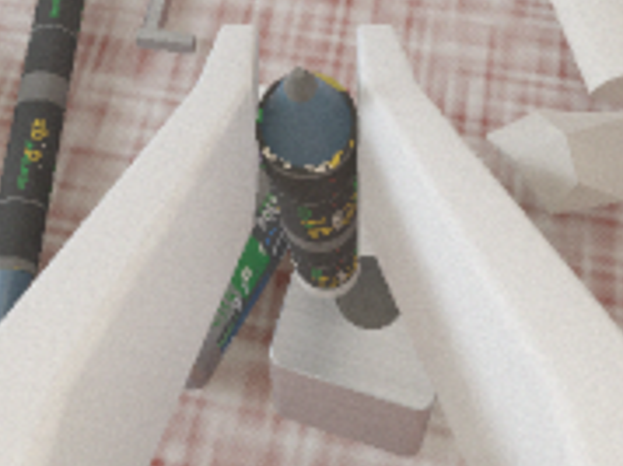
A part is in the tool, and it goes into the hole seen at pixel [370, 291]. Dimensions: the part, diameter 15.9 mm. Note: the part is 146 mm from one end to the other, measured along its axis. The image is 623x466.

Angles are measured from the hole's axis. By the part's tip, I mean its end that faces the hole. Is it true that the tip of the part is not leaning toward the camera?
Yes
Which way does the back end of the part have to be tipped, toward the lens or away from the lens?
Away from the lens
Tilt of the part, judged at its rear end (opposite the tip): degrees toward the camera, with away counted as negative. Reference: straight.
11°
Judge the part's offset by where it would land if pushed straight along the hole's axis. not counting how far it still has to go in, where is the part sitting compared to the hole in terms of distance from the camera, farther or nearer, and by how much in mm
farther, 2 mm
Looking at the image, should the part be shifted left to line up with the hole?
No
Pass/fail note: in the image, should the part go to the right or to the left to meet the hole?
To the right
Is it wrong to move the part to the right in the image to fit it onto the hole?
No
